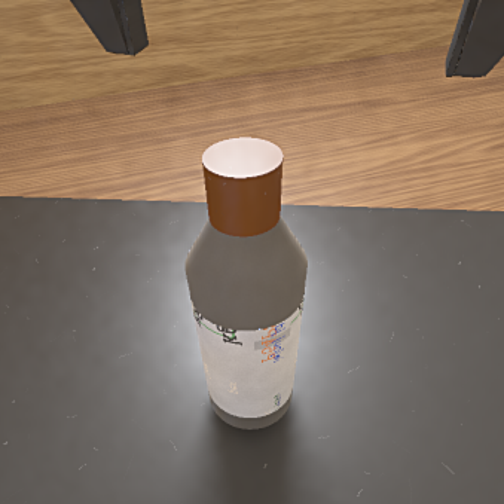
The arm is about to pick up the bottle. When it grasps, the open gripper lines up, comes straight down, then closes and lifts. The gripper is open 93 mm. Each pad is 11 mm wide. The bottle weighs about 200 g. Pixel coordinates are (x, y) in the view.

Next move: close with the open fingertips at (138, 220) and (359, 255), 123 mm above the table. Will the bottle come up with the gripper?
Yes
